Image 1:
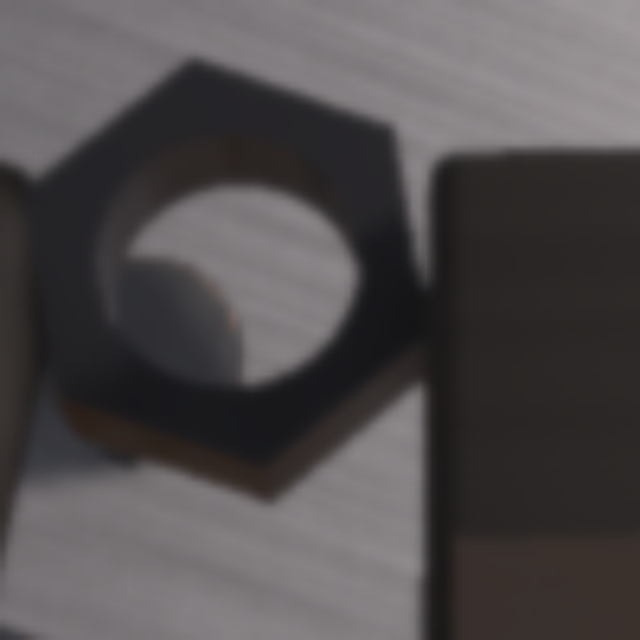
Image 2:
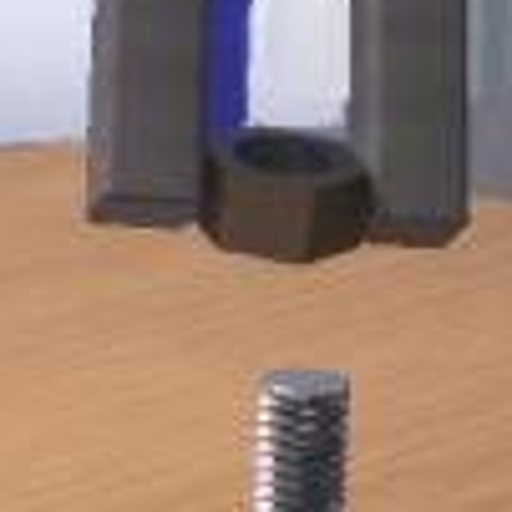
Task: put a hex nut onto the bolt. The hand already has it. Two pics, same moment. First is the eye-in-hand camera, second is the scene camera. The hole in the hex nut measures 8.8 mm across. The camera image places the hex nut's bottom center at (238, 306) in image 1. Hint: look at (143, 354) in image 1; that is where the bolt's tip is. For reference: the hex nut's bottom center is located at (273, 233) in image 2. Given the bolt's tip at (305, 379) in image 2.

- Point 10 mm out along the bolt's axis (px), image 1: (141, 339)
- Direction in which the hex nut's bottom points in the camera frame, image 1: [-0.07, 0.25, 0.97]
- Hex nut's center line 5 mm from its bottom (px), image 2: (282, 176)
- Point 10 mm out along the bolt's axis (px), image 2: (310, 260)
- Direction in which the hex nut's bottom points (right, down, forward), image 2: [-0.15, 0.98, 0.15]
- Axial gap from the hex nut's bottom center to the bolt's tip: 12 mm
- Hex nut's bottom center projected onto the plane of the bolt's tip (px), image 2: (267, 383)
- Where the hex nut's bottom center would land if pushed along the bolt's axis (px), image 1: (233, 326)

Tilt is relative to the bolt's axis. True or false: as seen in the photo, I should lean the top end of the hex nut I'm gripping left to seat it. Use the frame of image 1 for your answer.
False

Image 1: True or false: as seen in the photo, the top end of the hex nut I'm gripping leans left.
True

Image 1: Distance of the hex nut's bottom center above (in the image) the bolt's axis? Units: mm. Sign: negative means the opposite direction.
1

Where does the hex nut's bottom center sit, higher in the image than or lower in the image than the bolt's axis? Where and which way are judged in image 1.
Higher

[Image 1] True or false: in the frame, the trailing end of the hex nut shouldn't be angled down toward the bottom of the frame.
False

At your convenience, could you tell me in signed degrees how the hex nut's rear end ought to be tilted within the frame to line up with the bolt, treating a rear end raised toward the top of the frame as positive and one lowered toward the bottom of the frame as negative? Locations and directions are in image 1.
-10°
